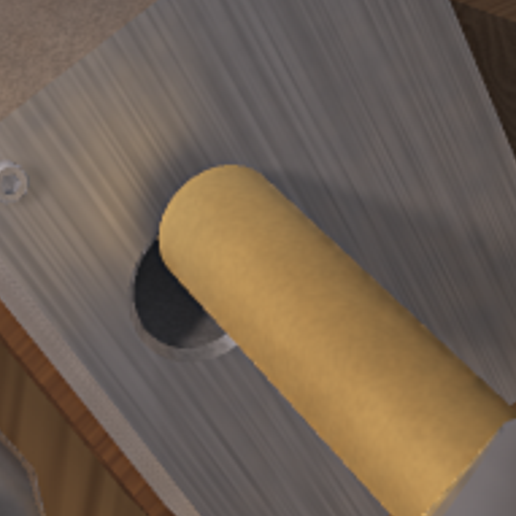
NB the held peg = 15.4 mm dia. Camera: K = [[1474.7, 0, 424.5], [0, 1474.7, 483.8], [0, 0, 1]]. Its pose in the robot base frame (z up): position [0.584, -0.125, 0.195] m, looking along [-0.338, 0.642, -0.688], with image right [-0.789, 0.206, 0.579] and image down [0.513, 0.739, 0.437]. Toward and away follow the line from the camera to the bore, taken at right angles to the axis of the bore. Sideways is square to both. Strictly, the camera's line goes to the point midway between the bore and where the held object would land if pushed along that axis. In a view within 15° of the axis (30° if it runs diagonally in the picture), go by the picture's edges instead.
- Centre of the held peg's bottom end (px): (219, 226)
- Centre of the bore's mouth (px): (202, 287)
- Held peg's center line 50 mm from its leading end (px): (458, 468)
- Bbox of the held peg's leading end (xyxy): [159, 165, 278, 285]
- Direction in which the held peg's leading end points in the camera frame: [-0.54, -0.57, 0.62]
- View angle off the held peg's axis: 39°
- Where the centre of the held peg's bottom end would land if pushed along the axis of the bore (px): (207, 218)
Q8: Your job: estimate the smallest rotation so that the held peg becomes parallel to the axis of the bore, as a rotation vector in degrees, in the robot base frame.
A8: [7, -4, 0]
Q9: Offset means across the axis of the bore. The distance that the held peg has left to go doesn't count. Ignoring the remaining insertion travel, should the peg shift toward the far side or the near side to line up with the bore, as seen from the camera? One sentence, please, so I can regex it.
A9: It should shift toward the far side.
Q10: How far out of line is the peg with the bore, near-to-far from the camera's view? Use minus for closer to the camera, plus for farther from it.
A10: -5.0 mm
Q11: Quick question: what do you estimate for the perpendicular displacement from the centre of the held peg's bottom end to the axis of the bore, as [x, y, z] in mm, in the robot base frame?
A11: [3.4, 7.9, 0.0]
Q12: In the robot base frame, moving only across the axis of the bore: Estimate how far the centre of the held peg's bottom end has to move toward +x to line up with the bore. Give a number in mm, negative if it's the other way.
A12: 3.4
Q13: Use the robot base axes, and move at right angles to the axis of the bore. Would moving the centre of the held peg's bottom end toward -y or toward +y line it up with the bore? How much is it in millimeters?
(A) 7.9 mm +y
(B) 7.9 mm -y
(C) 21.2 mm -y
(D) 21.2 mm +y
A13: A
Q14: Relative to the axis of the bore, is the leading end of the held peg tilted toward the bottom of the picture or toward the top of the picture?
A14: Up
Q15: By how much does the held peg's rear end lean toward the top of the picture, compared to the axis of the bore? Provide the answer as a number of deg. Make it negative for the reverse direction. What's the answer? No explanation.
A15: -8
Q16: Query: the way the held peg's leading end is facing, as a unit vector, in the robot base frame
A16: [-0.08, -0.13, -0.99]
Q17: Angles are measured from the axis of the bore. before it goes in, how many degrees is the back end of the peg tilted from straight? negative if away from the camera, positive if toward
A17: -4°
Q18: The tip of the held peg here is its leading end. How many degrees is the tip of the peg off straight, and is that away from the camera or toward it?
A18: 4°, toward the camera
